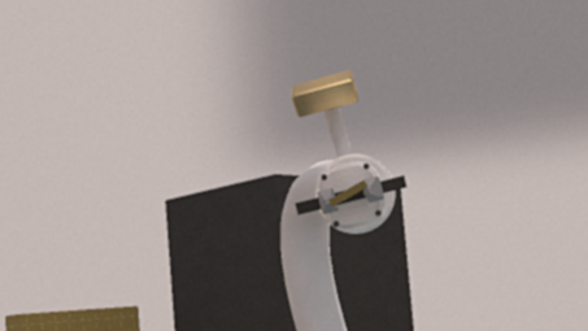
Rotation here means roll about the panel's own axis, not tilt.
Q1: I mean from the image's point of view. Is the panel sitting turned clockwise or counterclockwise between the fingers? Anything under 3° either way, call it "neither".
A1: counterclockwise
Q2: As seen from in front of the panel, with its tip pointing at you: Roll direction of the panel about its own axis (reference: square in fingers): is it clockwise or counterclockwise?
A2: counterclockwise
